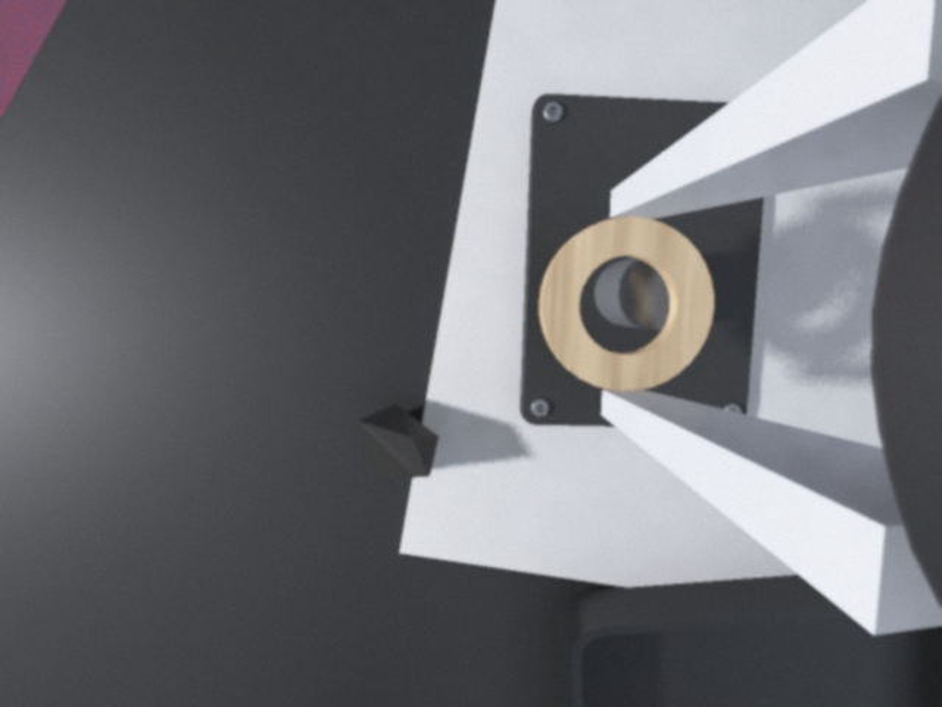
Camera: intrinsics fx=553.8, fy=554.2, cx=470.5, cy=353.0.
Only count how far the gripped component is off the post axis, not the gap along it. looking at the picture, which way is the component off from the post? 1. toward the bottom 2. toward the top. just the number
1
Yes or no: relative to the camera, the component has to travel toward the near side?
No
